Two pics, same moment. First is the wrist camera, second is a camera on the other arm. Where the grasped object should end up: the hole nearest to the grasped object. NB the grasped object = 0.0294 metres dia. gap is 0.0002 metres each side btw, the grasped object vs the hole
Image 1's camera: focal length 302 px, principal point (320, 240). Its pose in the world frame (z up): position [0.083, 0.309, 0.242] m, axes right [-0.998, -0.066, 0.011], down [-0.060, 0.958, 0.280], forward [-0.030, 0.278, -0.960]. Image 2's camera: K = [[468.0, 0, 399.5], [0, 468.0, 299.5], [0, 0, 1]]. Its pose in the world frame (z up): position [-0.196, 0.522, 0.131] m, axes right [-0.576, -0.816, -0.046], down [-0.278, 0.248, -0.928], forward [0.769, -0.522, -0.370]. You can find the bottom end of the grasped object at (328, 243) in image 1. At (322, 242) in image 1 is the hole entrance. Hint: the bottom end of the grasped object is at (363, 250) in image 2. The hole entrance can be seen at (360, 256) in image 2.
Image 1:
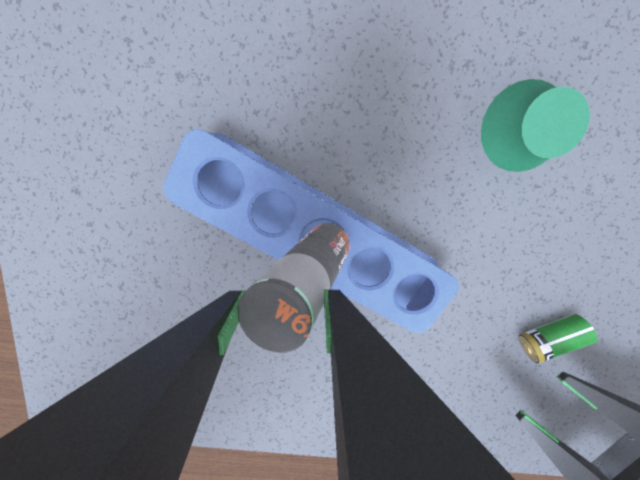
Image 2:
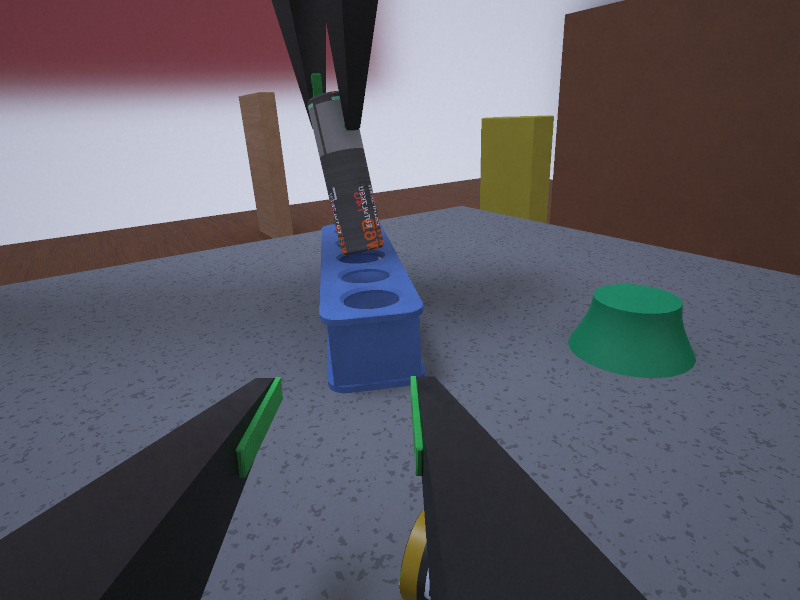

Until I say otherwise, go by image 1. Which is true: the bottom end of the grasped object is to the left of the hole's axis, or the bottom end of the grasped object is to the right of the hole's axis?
Right
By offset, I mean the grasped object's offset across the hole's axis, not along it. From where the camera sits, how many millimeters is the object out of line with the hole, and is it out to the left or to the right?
3.8 mm, to the right
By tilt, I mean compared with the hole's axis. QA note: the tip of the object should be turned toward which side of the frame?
Left
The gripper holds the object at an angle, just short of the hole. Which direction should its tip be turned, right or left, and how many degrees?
Left, 14 degrees
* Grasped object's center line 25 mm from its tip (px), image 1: (319, 255)
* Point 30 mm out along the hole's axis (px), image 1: (324, 256)
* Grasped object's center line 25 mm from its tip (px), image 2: (355, 214)
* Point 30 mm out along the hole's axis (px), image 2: (357, 212)
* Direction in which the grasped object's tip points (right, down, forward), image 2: [0.20, 0.96, 0.18]
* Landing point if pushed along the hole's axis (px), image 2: (363, 257)
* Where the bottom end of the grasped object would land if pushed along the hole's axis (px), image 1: (328, 241)
